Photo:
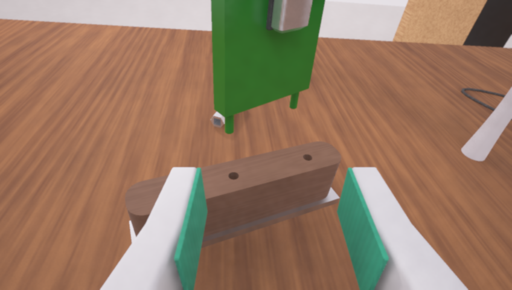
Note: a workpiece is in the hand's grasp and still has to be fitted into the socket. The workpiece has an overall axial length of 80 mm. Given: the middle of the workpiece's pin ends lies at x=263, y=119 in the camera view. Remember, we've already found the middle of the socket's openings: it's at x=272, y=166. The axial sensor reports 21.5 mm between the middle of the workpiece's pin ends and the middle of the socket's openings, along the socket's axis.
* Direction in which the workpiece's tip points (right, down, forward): [-0.06, 0.80, 0.59]
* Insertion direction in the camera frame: [-0.08, 0.77, 0.63]
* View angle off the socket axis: 47°
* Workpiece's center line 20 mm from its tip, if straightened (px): x=267, y=87
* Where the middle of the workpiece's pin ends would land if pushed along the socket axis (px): x=260, y=147
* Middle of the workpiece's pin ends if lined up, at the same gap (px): x=277, y=136
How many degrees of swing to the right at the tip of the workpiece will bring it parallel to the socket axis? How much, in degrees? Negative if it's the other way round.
-2
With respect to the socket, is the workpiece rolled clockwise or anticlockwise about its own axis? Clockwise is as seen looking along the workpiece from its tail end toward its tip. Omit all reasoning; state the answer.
Anticlockwise
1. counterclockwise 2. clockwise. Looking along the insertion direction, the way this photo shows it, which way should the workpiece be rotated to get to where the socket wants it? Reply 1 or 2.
2
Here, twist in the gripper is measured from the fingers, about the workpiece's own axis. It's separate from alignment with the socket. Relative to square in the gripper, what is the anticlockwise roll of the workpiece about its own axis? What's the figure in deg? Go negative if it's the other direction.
-1
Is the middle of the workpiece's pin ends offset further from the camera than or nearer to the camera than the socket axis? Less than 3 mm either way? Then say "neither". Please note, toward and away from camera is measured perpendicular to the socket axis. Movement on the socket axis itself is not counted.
Further
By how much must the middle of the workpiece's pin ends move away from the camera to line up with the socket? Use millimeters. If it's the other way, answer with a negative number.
-14.7
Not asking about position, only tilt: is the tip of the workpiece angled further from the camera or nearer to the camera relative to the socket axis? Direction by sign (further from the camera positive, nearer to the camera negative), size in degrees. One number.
-3
